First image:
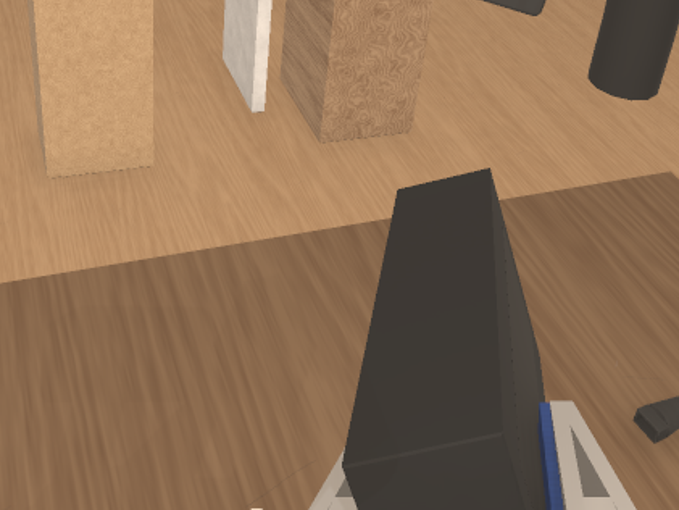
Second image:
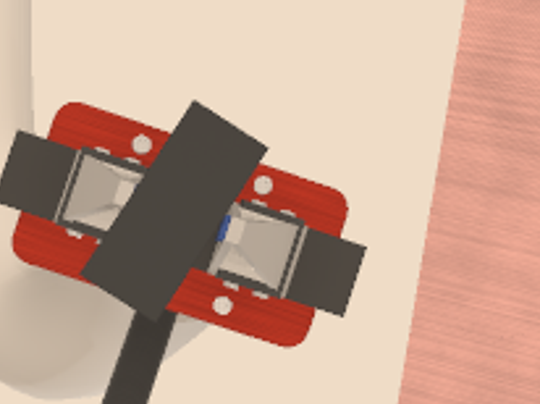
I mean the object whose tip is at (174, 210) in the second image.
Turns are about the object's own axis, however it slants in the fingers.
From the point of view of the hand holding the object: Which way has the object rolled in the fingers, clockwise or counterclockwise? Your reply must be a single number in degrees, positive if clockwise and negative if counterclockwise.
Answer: -14.2

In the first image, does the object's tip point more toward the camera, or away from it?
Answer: away

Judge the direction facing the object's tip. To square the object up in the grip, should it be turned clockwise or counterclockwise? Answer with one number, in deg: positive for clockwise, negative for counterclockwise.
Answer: -14.2

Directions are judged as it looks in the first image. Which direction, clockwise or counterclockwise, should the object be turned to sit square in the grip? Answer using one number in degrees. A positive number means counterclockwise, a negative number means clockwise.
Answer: -14.2

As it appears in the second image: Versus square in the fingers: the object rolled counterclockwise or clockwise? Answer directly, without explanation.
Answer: clockwise
